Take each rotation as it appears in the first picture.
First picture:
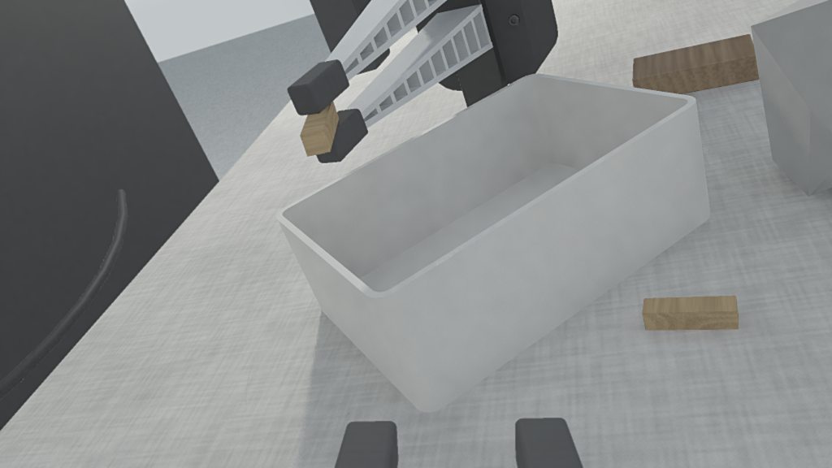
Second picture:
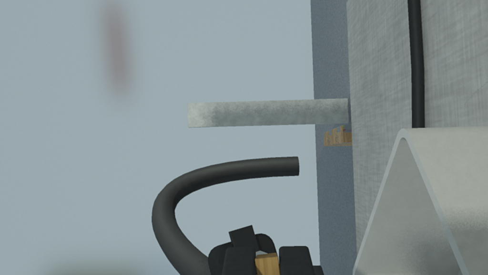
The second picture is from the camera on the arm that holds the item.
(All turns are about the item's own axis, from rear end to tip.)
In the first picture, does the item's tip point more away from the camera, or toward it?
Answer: Toward
